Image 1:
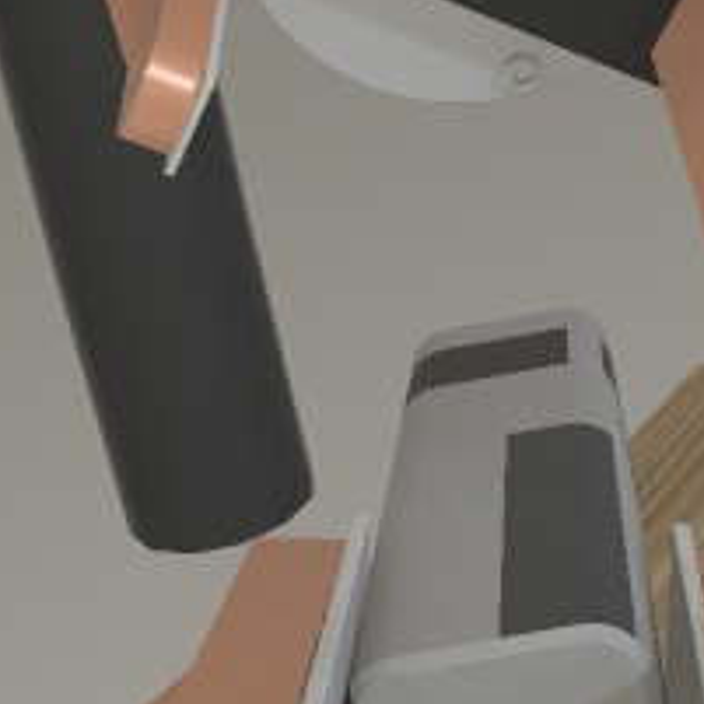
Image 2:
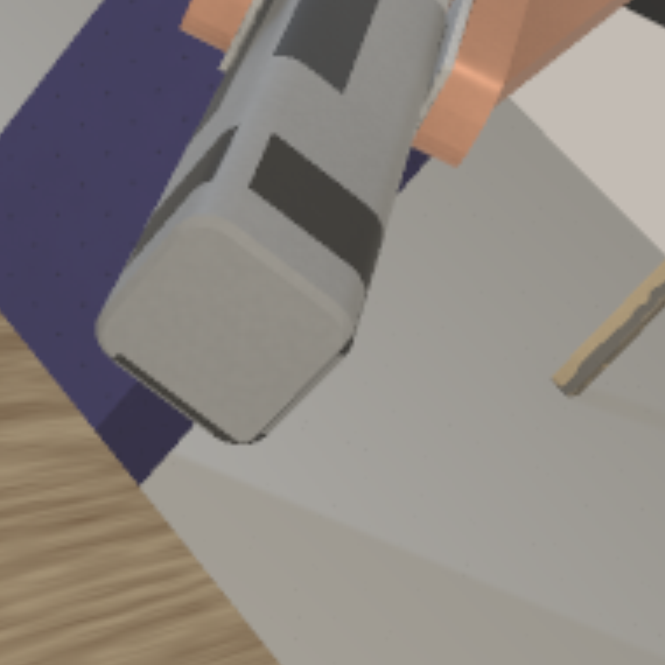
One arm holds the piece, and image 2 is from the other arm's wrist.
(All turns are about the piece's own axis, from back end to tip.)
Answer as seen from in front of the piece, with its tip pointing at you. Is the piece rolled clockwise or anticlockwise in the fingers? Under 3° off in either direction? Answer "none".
Clockwise

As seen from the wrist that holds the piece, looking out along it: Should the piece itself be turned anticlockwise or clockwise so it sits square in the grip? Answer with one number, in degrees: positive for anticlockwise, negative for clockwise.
-12.3

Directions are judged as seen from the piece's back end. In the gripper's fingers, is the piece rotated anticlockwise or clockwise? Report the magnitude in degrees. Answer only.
12.3° anticlockwise
